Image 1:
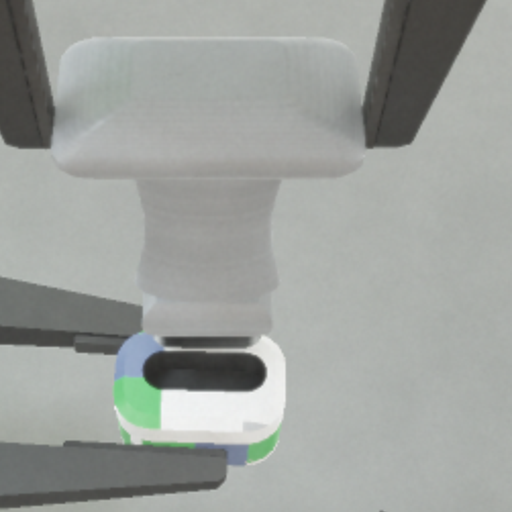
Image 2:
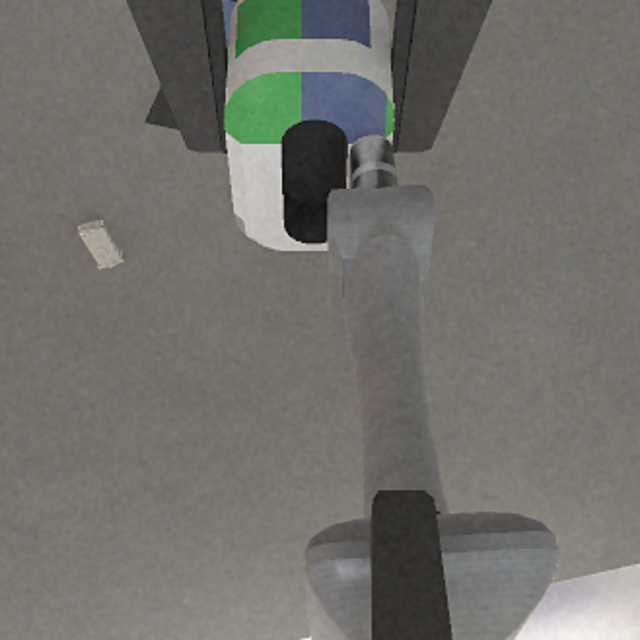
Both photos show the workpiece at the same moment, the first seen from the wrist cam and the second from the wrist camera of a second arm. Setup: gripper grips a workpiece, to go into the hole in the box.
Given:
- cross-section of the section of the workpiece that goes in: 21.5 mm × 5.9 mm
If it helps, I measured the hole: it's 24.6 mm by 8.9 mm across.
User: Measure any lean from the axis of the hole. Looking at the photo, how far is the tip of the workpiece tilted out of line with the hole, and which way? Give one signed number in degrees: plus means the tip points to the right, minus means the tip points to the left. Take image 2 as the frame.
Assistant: -2.9°
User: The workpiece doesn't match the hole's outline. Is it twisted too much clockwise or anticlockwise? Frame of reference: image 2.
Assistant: anticlockwise
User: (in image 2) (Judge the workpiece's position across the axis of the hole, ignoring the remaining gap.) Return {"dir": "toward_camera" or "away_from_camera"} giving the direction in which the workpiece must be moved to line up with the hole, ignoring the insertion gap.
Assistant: {"dir": "toward_camera"}
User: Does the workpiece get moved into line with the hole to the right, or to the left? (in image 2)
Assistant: left
